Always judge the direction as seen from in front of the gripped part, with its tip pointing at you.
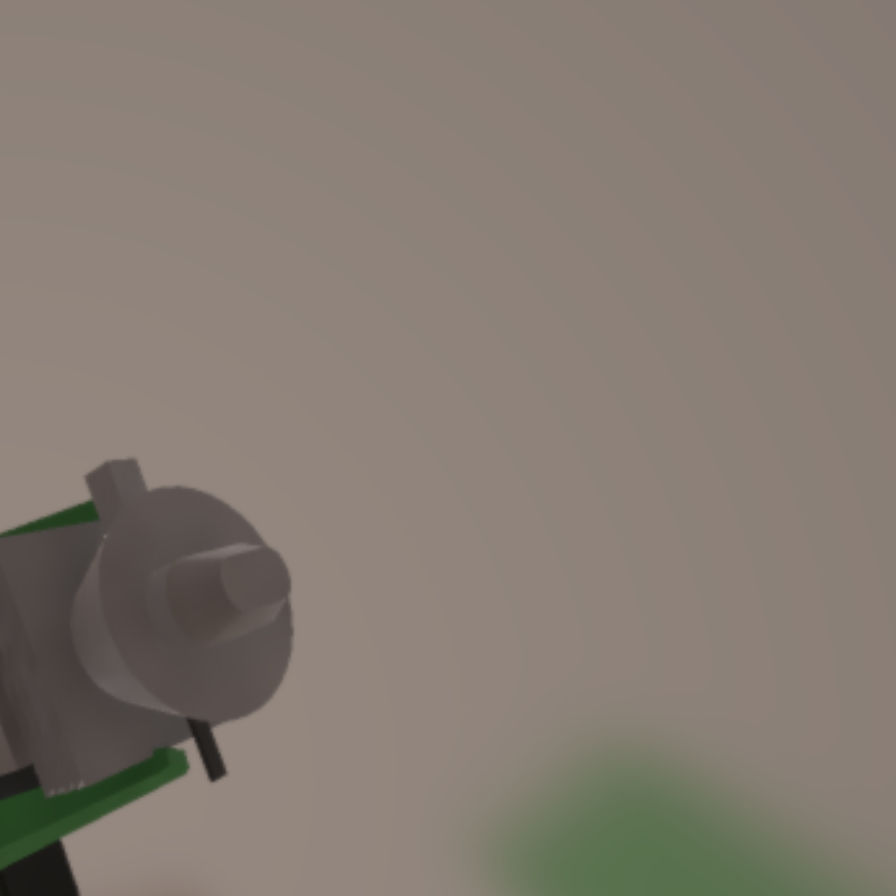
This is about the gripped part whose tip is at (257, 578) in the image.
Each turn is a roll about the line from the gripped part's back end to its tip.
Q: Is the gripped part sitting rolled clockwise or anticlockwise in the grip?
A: anticlockwise
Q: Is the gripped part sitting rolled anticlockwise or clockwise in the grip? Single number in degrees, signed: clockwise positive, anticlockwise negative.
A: -16
